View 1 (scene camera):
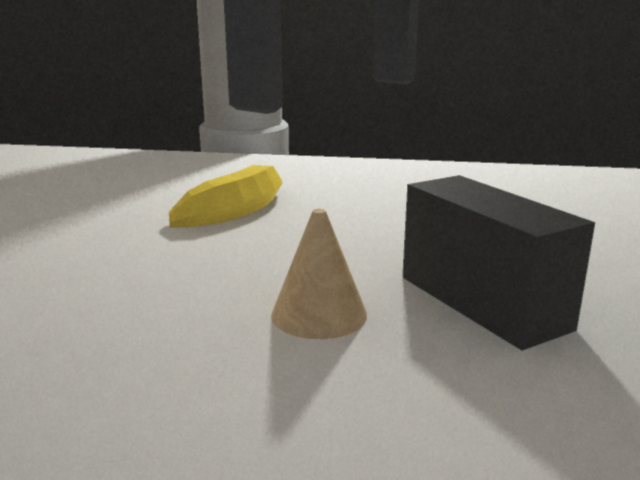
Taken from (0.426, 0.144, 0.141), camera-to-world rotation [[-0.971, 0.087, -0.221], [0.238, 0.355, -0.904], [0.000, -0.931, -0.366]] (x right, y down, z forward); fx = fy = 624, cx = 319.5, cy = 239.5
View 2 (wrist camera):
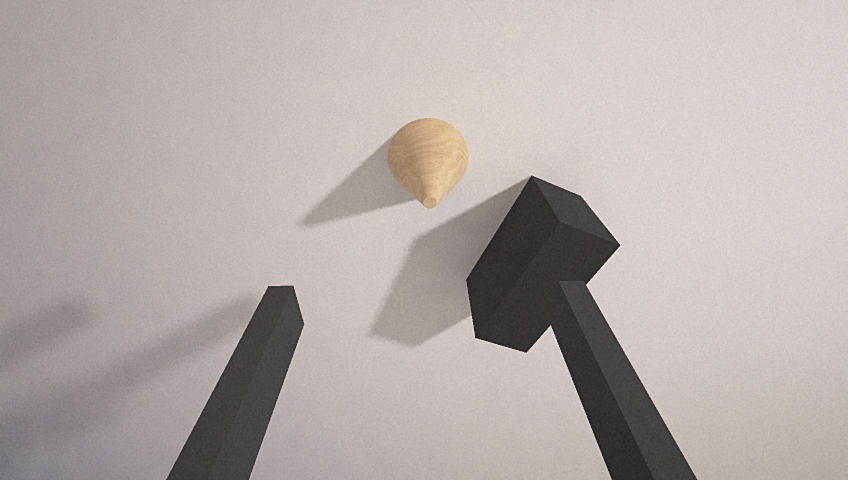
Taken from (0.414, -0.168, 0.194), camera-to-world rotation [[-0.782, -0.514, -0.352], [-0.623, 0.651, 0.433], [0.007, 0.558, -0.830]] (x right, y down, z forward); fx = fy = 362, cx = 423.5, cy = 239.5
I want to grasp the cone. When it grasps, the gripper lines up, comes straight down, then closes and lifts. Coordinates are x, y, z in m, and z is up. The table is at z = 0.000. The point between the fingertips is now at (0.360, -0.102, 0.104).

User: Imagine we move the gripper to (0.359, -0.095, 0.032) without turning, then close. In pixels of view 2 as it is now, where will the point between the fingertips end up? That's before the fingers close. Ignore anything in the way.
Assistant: (417, 212)

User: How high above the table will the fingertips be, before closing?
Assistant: 0.032 m

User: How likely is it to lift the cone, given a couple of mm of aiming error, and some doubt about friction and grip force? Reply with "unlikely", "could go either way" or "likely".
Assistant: unlikely

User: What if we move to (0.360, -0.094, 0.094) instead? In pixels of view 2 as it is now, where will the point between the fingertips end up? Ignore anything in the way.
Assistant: (412, 294)

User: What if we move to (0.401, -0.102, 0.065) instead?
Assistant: (342, 181)

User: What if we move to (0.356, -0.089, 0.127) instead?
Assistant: (410, 383)
